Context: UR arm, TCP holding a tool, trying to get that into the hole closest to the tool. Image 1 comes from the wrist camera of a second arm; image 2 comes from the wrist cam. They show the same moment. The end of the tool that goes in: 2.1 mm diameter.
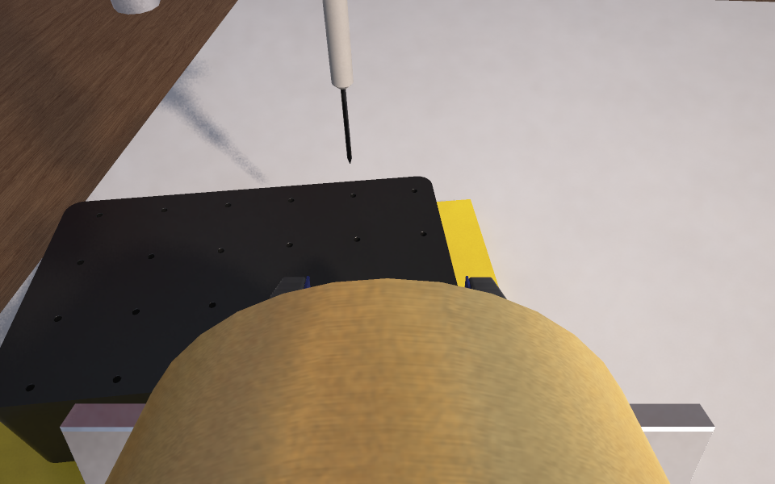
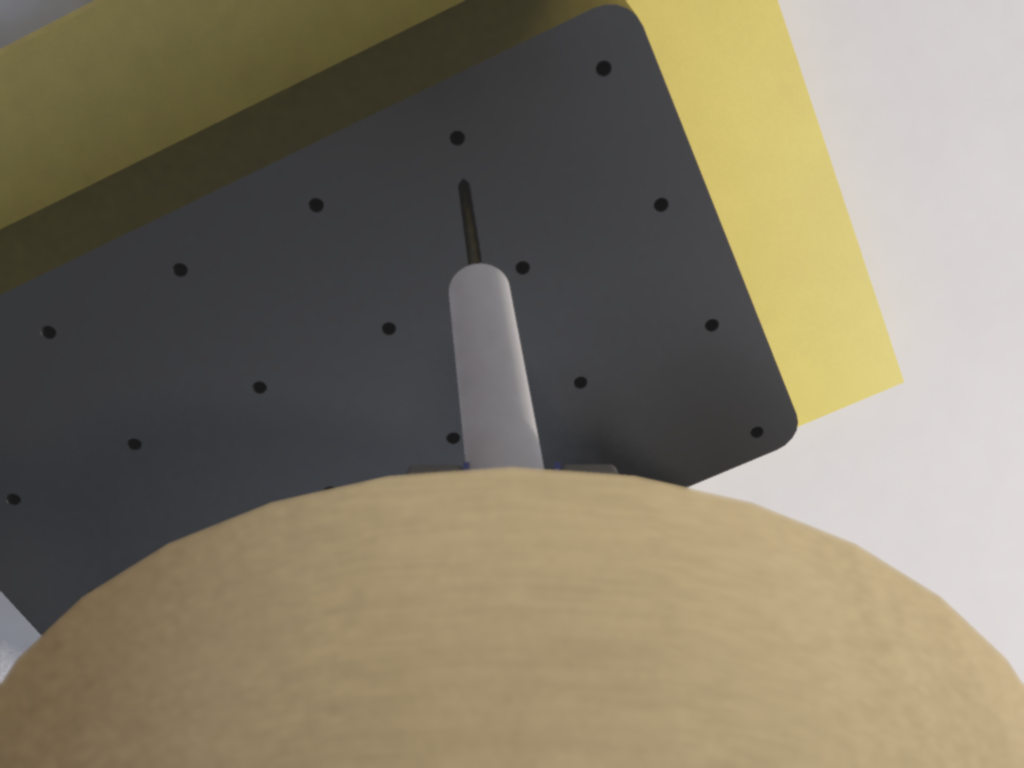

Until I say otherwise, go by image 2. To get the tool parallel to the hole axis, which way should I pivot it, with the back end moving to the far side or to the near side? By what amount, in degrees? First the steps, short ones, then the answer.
If it were straight, the tool would be seen about 21° from end-on
It's seen about 23° from end-on
Its back end leans 23 - 21 = 2° to the far side, so its tip points to the near side
So: 2° to the near side
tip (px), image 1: (350, 163)
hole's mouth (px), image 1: (353, 195)
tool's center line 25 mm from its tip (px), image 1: (345, 116)
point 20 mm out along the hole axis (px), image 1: (350, 161)
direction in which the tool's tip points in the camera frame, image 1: [0.02, 0.68, 0.74]
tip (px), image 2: (463, 179)
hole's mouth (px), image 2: (457, 138)
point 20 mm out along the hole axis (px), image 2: (463, 177)
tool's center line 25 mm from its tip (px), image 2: (472, 242)
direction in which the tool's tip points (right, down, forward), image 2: [-0.09, -0.53, 0.84]
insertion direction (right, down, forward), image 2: [-0.09, -0.51, 0.86]
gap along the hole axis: 19.4 mm
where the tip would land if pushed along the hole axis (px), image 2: (457, 141)
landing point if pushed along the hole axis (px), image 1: (352, 196)

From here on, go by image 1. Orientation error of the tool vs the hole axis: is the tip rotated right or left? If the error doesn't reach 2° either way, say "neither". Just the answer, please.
neither

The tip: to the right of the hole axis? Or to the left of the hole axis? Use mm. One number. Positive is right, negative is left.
-0.2

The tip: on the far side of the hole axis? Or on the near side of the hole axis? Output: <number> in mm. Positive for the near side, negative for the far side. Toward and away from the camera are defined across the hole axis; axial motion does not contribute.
0.5

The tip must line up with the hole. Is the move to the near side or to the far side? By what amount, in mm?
0.5 mm to the far side
